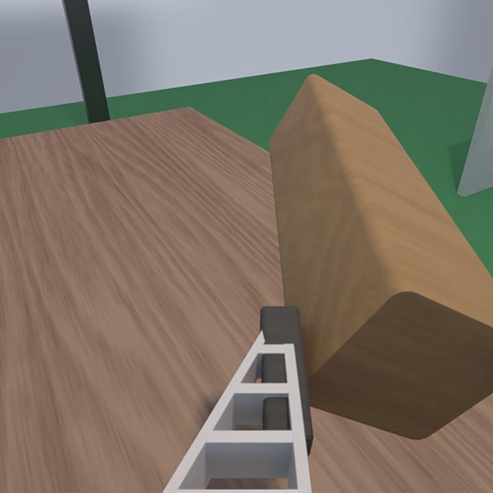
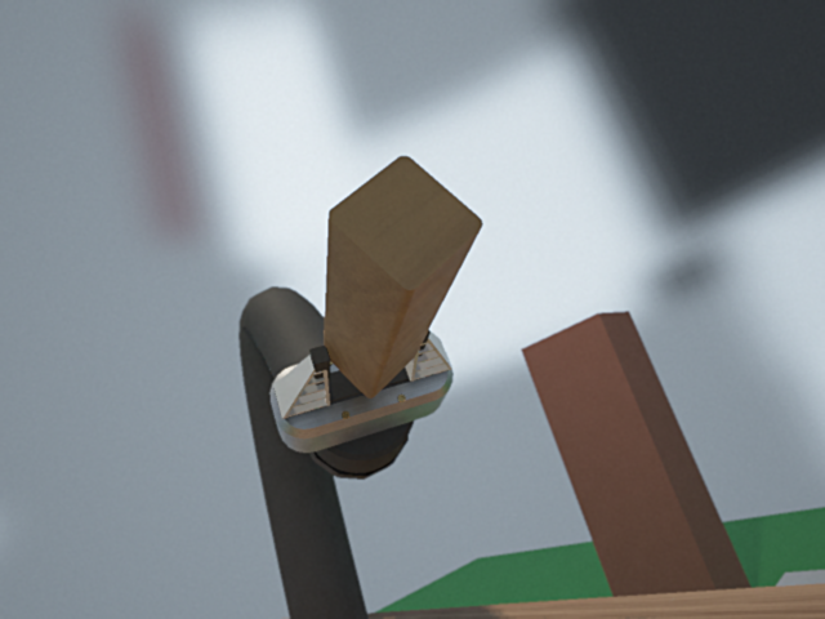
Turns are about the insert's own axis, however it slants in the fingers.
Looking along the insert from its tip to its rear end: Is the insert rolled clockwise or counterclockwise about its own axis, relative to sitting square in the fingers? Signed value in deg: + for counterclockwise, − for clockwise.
+28

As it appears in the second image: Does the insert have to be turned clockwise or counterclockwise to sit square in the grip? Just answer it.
Clockwise

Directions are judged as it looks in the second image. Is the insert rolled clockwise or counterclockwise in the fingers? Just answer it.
Counterclockwise
